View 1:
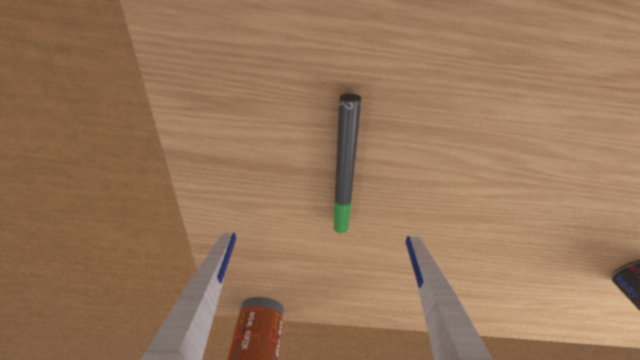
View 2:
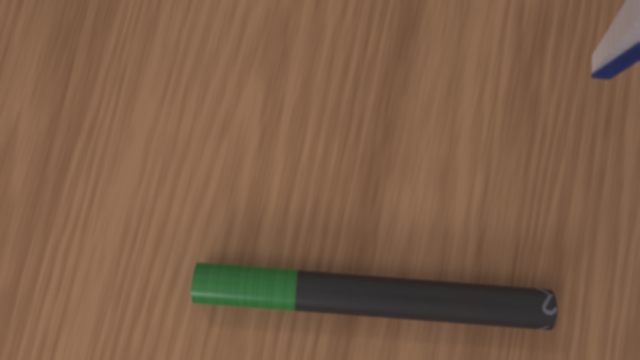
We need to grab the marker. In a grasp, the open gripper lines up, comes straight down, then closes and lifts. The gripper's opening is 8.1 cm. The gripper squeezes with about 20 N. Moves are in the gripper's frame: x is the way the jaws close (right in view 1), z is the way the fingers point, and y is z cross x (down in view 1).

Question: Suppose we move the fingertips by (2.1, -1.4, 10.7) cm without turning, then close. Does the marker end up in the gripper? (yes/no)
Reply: yes

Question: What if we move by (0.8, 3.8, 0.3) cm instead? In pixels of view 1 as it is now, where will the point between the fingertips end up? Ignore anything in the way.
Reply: (333, 275)

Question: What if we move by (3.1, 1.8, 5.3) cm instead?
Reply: (367, 193)
